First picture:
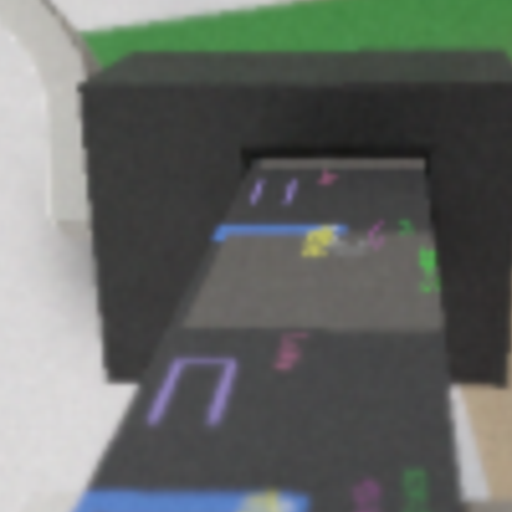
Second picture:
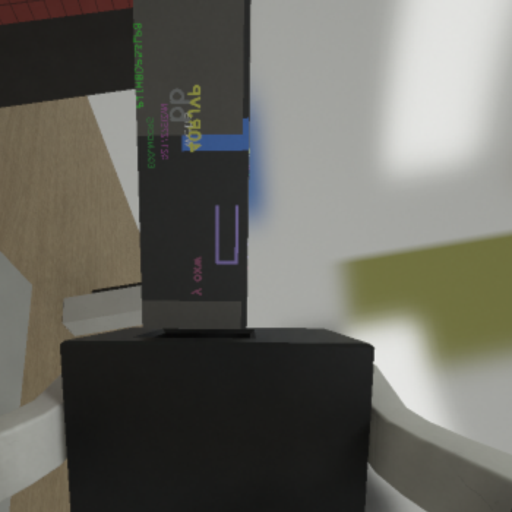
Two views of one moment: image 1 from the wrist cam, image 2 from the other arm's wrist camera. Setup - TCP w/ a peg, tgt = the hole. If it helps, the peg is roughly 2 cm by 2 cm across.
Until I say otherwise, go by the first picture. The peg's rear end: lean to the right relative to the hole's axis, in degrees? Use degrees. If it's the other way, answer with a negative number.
0
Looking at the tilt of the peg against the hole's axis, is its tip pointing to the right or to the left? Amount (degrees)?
0°
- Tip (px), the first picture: (339, 241)
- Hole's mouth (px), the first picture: (340, 243)
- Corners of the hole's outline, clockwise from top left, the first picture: (249, 154), (430, 154), (425, 327), (255, 326)
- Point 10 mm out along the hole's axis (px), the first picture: (336, 266)
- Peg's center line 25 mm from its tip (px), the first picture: (329, 305)
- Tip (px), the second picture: (201, 325)
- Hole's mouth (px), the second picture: (201, 332)
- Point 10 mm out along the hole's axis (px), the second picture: (201, 287)
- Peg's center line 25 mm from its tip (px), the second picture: (200, 206)
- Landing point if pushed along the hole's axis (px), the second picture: (201, 333)
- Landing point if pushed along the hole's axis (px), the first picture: (339, 238)
